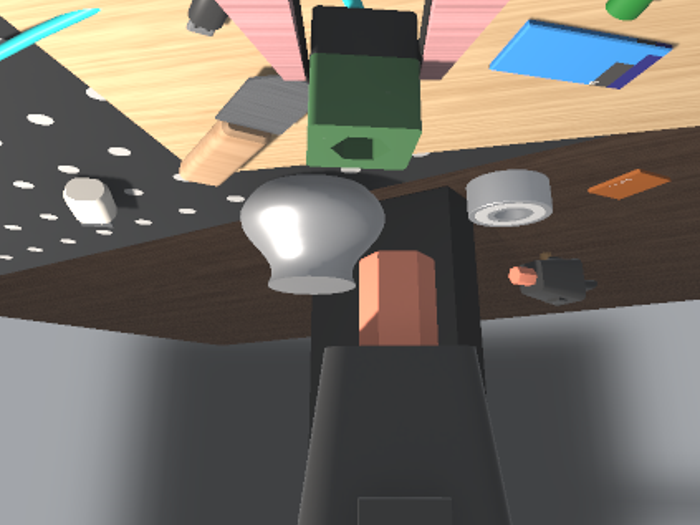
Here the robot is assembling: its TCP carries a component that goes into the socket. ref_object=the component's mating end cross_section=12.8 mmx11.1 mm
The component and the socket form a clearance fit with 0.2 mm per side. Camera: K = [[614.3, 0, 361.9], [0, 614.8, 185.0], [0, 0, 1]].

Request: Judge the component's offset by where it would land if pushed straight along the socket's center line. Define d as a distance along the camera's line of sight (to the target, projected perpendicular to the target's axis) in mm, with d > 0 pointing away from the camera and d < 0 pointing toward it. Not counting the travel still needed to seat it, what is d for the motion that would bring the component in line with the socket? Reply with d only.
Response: 18.9
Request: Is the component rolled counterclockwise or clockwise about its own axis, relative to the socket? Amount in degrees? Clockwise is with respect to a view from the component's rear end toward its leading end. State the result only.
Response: Counterclockwise, 8.2°
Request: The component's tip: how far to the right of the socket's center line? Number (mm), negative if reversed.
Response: 6.6
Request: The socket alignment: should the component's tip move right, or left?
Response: Left
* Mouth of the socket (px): (360, 149)
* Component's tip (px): (396, 258)
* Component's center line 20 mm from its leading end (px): (399, 381)
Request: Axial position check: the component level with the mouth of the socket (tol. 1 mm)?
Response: No
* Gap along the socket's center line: 29.3 mm
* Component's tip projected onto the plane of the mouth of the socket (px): (393, 106)
